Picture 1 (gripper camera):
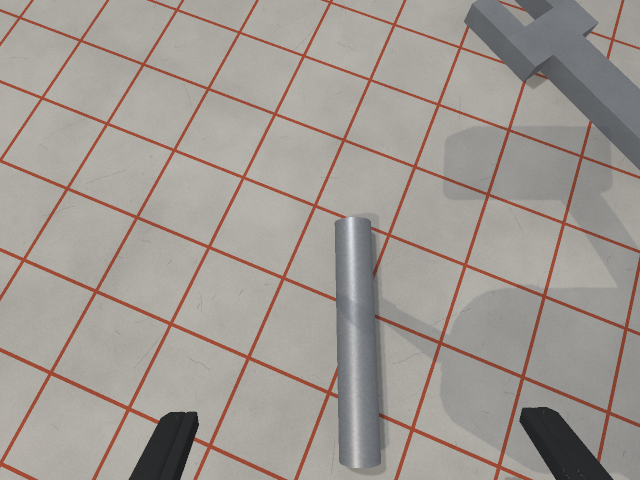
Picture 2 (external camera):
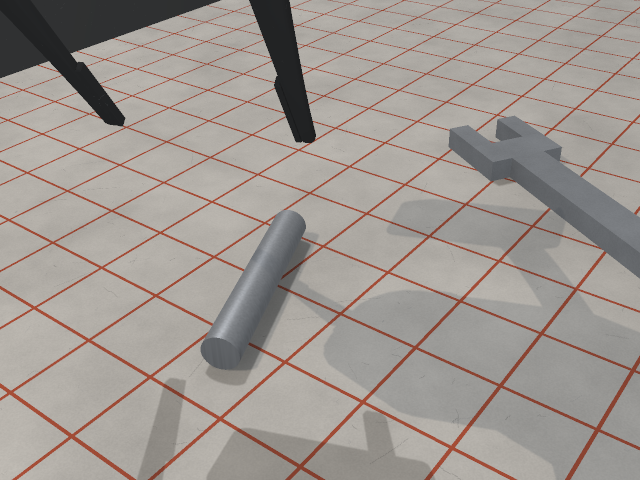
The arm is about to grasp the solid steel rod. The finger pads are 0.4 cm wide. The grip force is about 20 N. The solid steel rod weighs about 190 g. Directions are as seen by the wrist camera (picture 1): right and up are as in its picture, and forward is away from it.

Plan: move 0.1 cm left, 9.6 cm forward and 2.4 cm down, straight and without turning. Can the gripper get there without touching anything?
No

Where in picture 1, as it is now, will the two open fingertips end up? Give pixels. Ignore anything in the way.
[259, 375] and [411, 373]

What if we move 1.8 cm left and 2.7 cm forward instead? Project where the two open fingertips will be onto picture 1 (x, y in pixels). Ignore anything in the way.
[164, 374] and [410, 372]

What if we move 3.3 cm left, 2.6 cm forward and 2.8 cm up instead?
[112, 276] and [359, 274]

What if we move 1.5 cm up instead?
[198, 350] and [519, 346]
